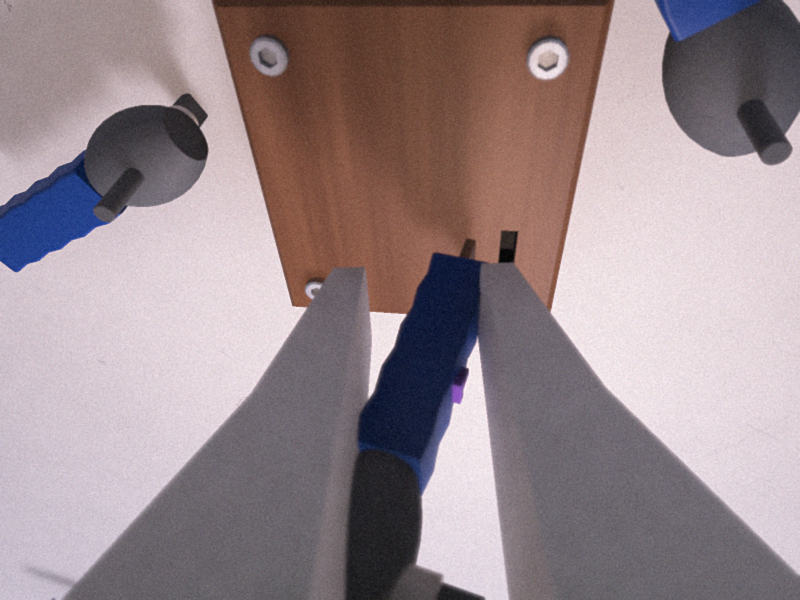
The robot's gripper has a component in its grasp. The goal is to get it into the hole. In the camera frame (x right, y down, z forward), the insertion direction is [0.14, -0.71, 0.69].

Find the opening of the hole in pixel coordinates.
(507, 252)

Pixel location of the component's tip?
(470, 256)

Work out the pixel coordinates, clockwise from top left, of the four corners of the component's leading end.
(466, 237), (476, 239), (474, 274), (465, 272)

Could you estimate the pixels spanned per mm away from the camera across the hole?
5.8

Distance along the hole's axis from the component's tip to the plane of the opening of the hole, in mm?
1.3 mm

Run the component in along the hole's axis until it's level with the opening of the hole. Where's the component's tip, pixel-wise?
(471, 250)

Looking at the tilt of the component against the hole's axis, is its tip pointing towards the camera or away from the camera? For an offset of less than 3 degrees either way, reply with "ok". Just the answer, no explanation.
ok

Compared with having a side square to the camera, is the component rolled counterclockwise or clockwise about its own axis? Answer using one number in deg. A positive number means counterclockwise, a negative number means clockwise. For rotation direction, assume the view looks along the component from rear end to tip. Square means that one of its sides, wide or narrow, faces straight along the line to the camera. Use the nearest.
+13

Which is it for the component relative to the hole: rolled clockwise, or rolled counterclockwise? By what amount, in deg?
0 degrees

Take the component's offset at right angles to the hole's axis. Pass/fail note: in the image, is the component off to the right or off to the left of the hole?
Off to the left

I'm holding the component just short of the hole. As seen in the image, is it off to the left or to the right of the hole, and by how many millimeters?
To the left, 4.7 mm

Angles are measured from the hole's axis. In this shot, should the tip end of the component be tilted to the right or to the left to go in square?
It should be tilted to the left.

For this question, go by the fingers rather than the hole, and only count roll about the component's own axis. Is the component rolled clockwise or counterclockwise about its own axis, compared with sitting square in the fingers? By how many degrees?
0 degrees
